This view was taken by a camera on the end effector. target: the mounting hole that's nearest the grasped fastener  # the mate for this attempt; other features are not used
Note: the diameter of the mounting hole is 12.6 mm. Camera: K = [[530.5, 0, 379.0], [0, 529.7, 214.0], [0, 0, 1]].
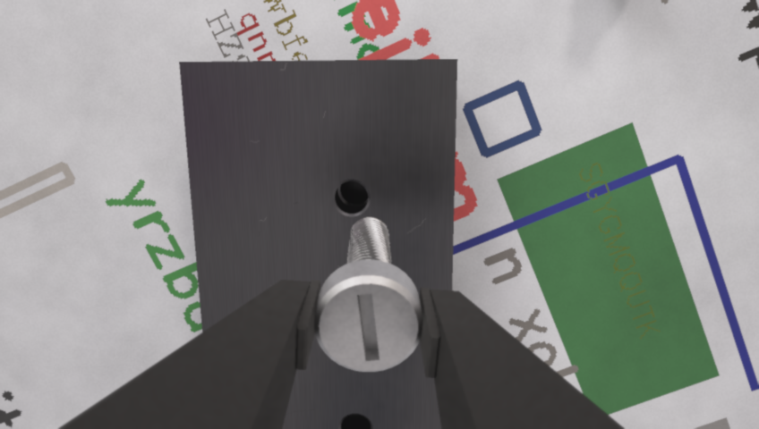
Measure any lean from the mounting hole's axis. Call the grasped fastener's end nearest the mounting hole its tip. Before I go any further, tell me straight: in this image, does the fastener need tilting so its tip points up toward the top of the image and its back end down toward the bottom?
No
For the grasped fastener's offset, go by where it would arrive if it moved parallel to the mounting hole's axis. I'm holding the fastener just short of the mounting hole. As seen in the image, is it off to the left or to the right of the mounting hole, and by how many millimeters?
To the right, 8.9 mm
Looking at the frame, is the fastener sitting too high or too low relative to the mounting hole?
Too low
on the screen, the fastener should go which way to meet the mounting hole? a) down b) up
b
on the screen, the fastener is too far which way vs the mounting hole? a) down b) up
a
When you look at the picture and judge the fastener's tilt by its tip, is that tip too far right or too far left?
The tip is too far left.
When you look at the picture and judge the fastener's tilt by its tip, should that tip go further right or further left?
The tip should go further right.
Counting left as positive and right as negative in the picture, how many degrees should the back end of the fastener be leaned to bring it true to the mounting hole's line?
3°
